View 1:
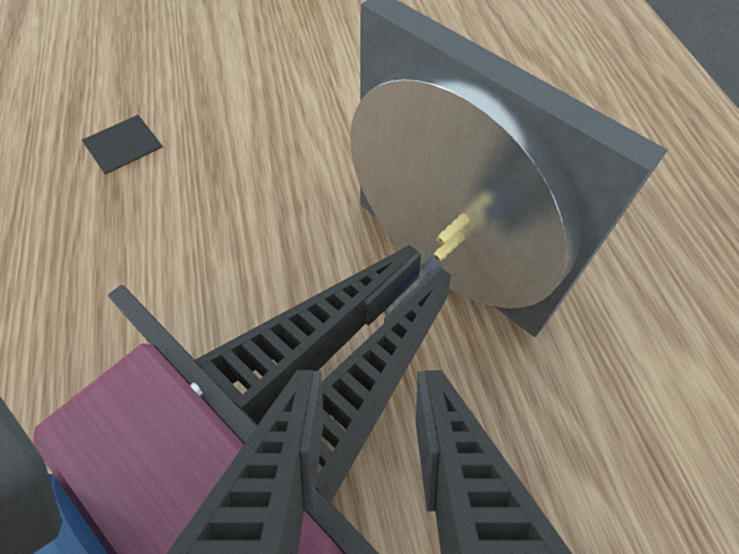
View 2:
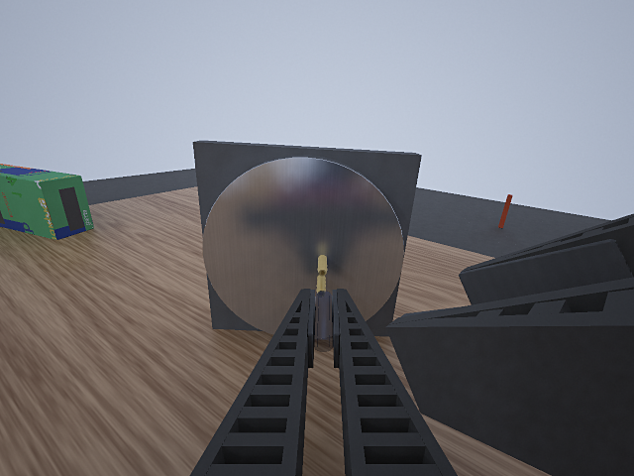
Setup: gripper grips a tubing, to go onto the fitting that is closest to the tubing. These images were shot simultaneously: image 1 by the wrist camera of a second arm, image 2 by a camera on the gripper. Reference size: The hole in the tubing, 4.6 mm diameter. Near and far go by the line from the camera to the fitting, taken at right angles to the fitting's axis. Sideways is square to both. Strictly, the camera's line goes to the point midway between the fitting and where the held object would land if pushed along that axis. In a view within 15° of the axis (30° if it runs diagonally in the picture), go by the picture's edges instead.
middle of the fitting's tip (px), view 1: (436, 258)
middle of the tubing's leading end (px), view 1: (436, 263)
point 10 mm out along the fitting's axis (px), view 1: (418, 275)
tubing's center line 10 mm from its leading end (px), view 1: (417, 283)
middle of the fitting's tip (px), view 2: (321, 293)
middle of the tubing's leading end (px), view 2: (323, 296)
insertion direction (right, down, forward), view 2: [0.00, -0.38, 0.93]
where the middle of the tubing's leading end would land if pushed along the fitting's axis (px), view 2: (323, 294)
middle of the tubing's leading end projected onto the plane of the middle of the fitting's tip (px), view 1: (439, 260)
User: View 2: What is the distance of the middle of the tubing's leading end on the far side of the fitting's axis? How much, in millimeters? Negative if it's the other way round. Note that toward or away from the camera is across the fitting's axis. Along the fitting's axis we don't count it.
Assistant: 0.2
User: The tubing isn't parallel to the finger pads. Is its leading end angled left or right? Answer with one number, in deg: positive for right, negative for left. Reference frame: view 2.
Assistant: 1
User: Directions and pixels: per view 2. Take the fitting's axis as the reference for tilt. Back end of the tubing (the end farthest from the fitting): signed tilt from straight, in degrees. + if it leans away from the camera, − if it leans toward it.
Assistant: 11°
